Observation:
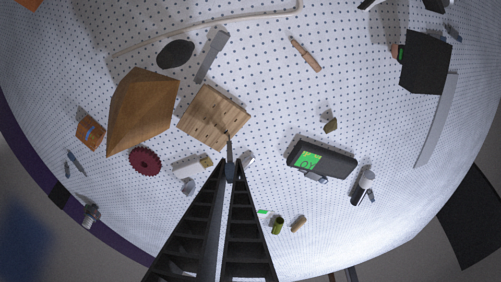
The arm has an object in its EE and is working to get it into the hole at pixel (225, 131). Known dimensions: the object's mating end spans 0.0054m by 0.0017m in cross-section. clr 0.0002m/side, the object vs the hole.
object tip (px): (229,136)
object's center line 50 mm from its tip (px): (230,176)
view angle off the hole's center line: 34°
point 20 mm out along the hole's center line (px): (224,144)
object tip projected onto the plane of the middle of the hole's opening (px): (229,136)

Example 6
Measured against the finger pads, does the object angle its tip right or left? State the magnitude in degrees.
left, 7°

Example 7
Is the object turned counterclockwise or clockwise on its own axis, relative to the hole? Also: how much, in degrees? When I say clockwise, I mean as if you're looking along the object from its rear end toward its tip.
Hard to tell from this view: somewhere between 2° counterclockwise and 52° counterclockwise. A closer look or another angle would help.

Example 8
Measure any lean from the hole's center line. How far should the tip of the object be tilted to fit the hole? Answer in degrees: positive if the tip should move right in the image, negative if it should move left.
+5°

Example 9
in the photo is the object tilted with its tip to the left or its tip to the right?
left

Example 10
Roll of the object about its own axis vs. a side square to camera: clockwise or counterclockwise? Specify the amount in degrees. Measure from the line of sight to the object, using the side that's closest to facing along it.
Can't tell exactly from this view: somewhere between 38° clockwise and 12° counterclockwise. A closer look or another angle would help.

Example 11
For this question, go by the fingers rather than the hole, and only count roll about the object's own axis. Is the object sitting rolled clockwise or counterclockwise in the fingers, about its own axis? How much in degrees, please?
Can't tell exactly from this view: probably between 22° clockwise and 29° counterclockwise. A closer look or another angle would help.

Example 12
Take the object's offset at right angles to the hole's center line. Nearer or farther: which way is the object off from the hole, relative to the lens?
Farther

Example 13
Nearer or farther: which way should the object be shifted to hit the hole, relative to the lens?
Nearer
